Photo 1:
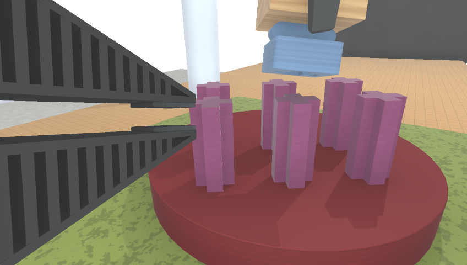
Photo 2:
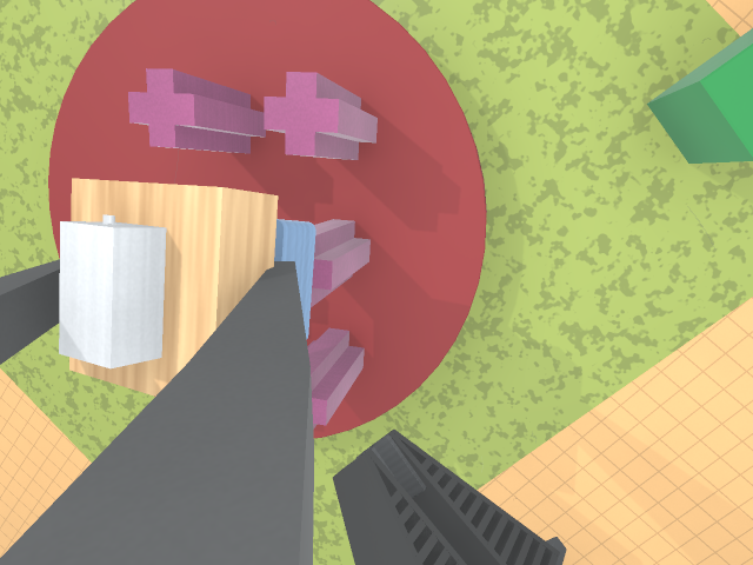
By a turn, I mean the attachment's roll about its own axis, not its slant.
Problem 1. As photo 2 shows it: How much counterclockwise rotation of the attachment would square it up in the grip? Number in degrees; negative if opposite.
4.6
